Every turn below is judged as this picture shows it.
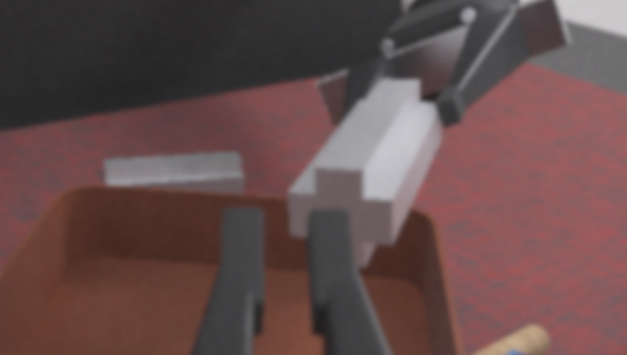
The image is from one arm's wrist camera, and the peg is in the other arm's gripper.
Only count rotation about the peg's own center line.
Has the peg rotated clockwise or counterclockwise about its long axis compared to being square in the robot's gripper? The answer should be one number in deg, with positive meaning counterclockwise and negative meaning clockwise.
-21.6

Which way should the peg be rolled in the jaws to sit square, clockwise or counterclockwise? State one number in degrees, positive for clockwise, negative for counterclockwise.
-21.6

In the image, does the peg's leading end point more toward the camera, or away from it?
toward
